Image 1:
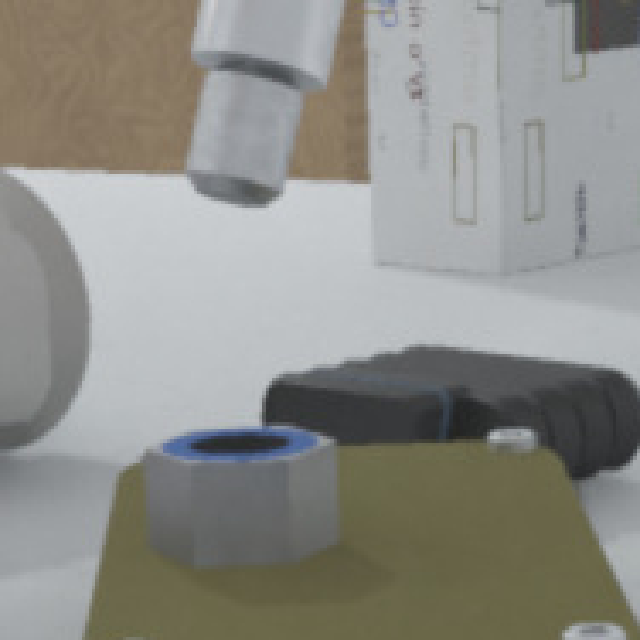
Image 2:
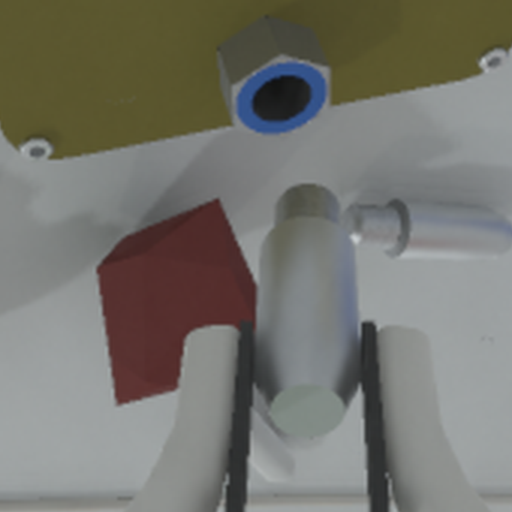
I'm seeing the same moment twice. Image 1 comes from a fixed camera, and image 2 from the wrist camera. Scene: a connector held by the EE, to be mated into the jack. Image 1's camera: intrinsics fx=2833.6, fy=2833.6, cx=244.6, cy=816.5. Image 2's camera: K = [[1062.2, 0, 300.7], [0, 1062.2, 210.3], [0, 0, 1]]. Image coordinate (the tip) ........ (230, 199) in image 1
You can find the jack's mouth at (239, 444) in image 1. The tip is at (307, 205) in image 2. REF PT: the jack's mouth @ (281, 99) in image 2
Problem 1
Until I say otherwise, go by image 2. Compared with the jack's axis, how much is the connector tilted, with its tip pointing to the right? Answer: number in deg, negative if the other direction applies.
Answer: 11
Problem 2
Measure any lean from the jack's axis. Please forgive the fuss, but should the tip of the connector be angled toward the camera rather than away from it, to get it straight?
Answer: Yes
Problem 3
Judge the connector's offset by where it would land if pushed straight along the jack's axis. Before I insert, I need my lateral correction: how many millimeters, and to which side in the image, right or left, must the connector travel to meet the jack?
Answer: 2.3 mm, right
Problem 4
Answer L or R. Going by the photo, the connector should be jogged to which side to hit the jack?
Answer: R
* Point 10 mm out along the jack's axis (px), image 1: (235, 354)
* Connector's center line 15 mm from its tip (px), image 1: (260, 62)
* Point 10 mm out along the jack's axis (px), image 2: (296, 136)
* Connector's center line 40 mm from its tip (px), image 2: (307, 369)
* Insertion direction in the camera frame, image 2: [-0.27, -0.73, 0.63]
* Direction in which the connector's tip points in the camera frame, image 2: [0.01, -0.57, 0.82]
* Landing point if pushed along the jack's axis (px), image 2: (268, 101)
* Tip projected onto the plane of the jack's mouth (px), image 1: (240, 439)
